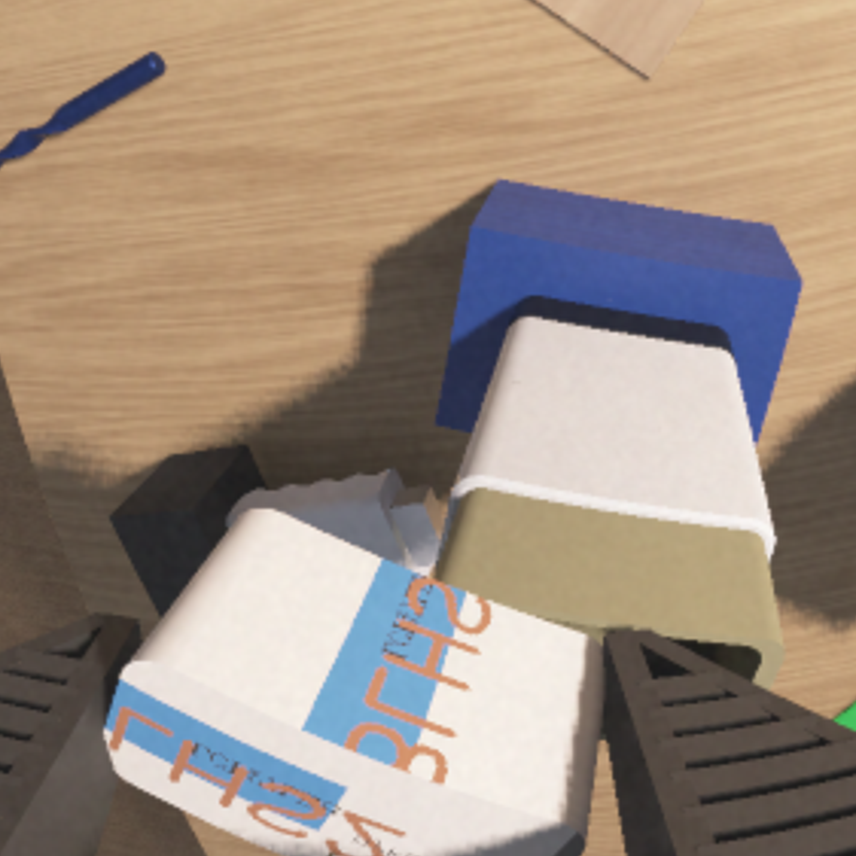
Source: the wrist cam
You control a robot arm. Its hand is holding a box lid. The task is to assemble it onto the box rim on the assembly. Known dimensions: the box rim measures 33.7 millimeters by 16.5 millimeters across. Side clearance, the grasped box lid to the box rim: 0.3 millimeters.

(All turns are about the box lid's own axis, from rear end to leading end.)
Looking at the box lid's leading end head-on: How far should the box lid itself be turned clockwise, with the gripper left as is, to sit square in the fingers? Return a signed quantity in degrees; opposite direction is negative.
20.4
